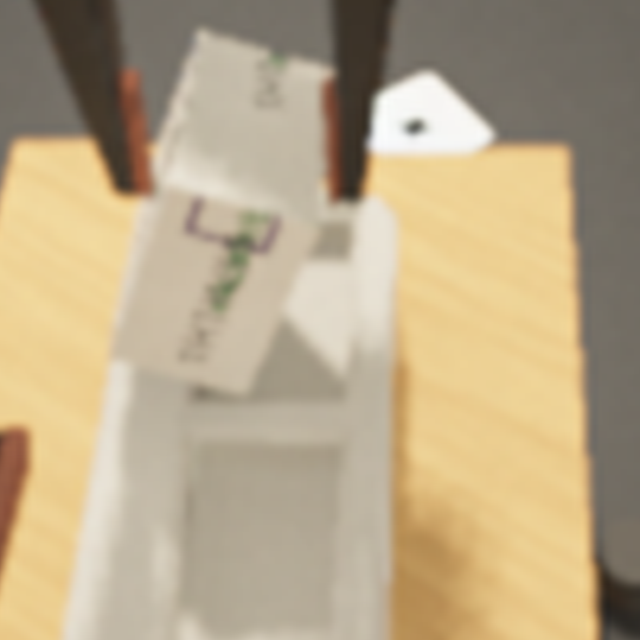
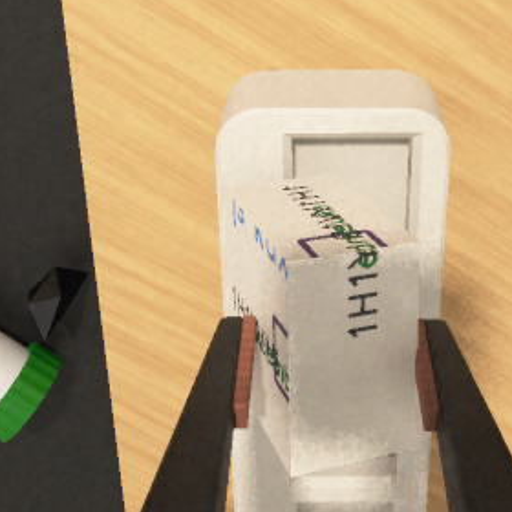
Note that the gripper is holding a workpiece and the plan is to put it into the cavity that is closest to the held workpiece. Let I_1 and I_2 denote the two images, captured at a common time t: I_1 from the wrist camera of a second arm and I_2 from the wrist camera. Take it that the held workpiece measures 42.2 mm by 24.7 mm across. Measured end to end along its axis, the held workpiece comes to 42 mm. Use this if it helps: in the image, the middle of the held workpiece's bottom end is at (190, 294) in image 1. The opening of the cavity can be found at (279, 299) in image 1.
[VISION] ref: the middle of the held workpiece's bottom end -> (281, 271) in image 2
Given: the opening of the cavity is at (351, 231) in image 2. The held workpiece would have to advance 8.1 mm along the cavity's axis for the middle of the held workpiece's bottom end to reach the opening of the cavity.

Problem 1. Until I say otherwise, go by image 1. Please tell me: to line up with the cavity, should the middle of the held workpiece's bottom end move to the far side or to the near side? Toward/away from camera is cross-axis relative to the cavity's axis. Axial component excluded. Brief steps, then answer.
Image 1: leading end at (190, 294), cavity at (279, 299)
Image 2: leading end at (281, 271), cavity at (351, 231)
Let g be the gap along the axis, d the offset away from image 1's camera, and s the offset to the right in image 1
s ≈ -16.2 mm
In image 1 it looks 2.5 mm out along the axis: 0.63 g + 0.77 d + 0.03 s = 2.5
In image 2 it looks 7.8 mm out along the axis: 0.49 g - 0.87 d - 0.09 s = 7.8
Solving: g = 8.1 mm, d = -2.7 mm
=> Far side
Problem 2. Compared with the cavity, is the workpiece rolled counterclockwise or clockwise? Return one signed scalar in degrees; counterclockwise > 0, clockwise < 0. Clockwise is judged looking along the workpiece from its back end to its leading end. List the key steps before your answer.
Across its leading end, its midline runs from (123, 275) to (255, 311)
Matched to the cavity, that would run from (123, 276) to (255, 311)
So it's rolled about 1° clockwise
=> -1
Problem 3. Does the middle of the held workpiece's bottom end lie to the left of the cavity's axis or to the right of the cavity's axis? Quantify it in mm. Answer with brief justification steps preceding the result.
Leading end at (190, 294), cavity at (279, 299)
Gap along the axis ≈ 8.1 mm
Pushed straight in, it lands at (194, 321)
Its miss has a component of 87.7 px left
Scale that way ≈ 5.43 px/mm
Offset = 87.7 / 5.43 = 16.2 mm
=> Left, 16.2 mm
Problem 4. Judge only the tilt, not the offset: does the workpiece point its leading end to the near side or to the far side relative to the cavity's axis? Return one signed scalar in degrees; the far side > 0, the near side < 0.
-4
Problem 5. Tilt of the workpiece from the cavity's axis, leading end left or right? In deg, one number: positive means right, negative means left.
-21
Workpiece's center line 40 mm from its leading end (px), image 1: (254, 131)
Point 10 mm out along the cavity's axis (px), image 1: (276, 264)
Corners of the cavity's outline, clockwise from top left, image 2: (291, 141), (413, 141), (405, 312), (294, 312)
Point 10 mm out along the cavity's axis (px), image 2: (352, 253)
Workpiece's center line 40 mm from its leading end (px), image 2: (351, 357)
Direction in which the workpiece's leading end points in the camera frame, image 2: [-0.35, -0.29, 0.89]
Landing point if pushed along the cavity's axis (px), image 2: (282, 253)
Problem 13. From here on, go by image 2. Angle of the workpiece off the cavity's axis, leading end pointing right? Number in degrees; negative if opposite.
-20
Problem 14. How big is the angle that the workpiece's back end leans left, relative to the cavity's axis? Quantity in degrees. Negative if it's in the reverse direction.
-20
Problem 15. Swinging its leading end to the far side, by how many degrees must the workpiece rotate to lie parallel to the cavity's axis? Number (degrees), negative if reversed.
-7
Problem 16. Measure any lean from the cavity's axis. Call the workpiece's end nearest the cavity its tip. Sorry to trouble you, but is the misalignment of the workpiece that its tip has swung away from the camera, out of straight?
Yes
